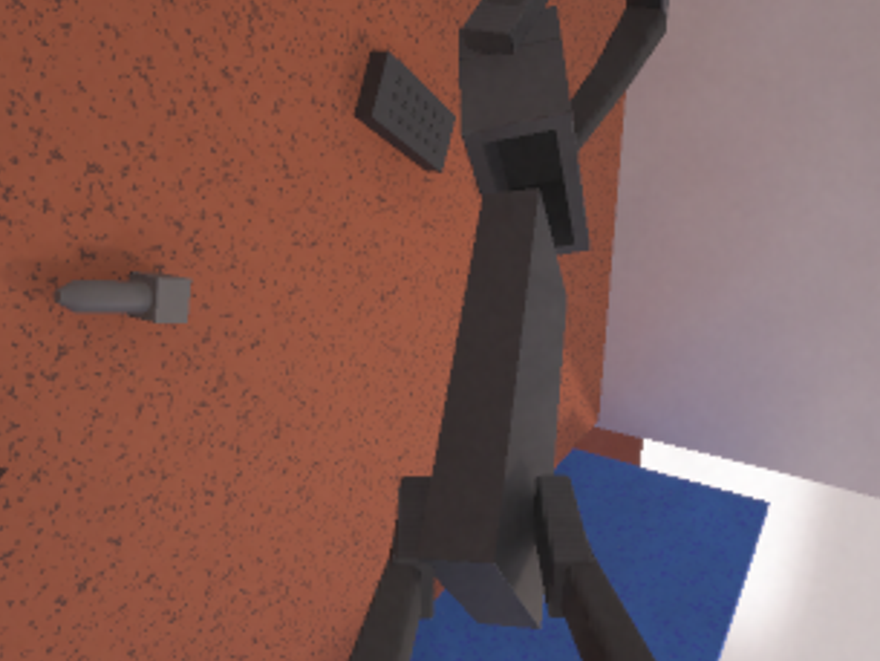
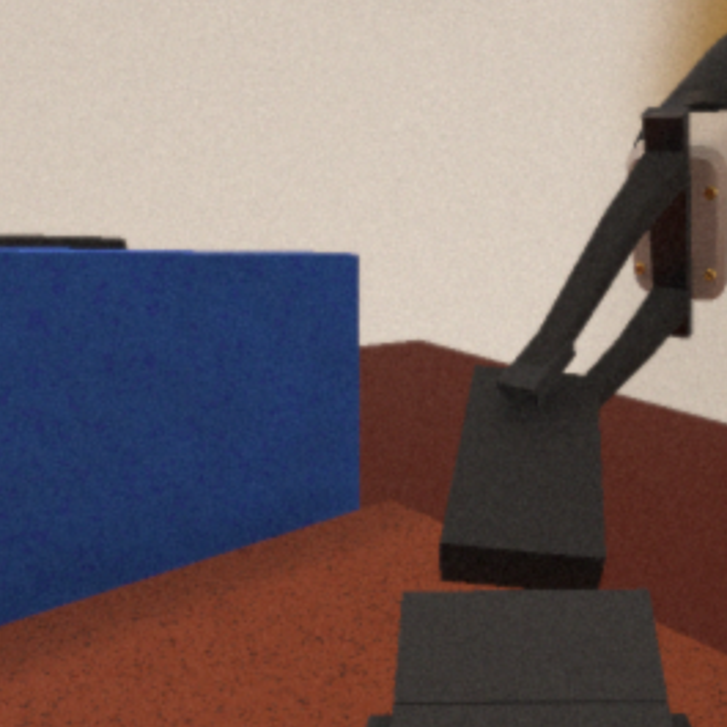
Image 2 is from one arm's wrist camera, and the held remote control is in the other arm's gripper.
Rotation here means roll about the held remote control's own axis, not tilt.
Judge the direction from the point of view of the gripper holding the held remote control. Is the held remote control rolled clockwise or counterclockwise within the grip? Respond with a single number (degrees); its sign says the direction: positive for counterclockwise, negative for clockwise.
17
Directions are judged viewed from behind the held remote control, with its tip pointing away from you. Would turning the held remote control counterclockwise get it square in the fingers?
No
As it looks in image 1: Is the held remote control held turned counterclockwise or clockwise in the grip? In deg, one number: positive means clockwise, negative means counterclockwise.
-17
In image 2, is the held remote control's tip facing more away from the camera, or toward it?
Toward
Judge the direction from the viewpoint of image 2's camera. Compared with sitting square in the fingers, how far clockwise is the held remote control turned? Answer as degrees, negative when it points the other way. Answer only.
17
